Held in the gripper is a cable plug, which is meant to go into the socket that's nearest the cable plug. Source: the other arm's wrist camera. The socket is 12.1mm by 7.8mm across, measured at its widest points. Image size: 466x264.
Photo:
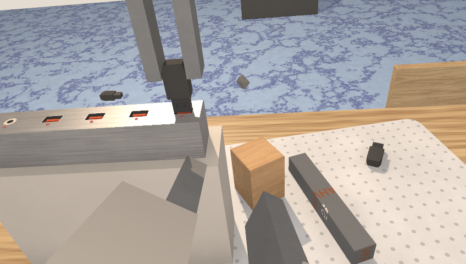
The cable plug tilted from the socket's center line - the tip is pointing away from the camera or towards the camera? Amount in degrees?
0.0°
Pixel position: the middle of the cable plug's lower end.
(183, 109)
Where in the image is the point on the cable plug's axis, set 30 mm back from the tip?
(174, 68)
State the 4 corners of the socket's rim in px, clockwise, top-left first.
(175, 108), (193, 107), (191, 113), (173, 114)
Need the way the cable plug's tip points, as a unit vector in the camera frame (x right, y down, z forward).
[0.08, 0.82, 0.57]
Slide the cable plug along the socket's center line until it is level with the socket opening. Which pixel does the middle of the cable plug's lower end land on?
(183, 110)
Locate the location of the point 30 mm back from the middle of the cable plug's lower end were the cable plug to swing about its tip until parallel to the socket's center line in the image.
(174, 68)
